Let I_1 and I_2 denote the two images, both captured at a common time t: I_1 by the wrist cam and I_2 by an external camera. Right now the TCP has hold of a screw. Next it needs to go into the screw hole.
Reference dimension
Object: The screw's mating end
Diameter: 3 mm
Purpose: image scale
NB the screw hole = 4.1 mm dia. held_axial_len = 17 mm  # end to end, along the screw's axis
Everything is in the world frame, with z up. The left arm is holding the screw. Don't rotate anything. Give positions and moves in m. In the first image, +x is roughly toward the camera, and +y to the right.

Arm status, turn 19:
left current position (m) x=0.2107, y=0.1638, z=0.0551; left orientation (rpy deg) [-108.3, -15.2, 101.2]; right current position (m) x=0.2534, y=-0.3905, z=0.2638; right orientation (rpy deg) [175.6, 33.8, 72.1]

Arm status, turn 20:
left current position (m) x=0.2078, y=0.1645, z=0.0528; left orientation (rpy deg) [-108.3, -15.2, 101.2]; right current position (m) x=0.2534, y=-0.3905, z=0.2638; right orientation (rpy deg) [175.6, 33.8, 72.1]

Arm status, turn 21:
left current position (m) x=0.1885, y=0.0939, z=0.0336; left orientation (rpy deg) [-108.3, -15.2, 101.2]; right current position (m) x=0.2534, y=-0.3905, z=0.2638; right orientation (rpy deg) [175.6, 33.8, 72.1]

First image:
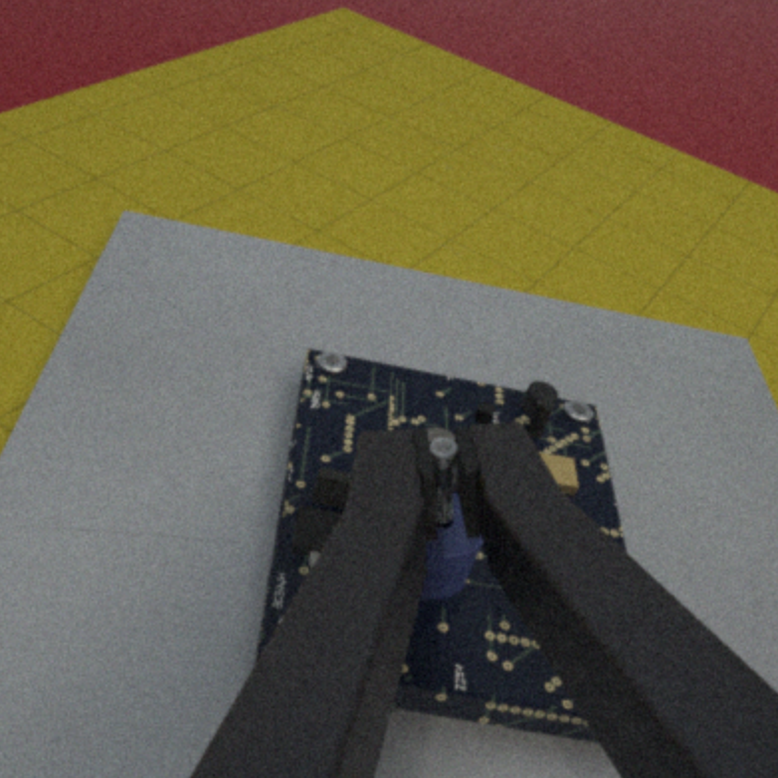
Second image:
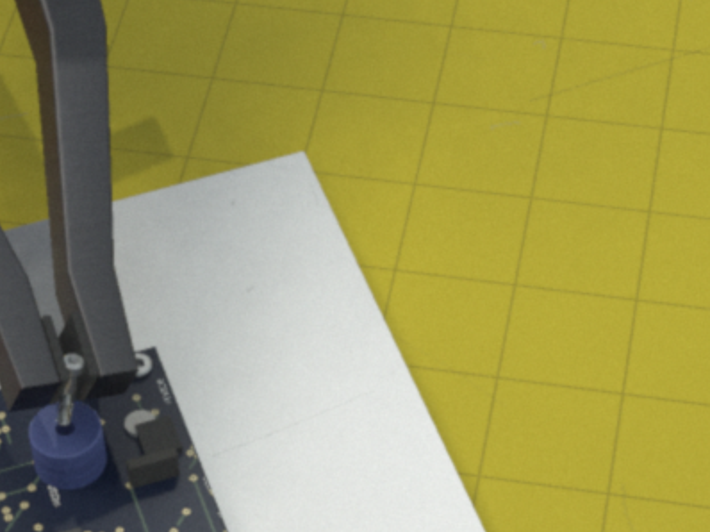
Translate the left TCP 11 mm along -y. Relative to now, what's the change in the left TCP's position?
x=0.0000, y=-0.0110, z=0.0000
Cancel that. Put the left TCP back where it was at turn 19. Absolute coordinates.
x=0.2107, y=0.1638, z=0.0551
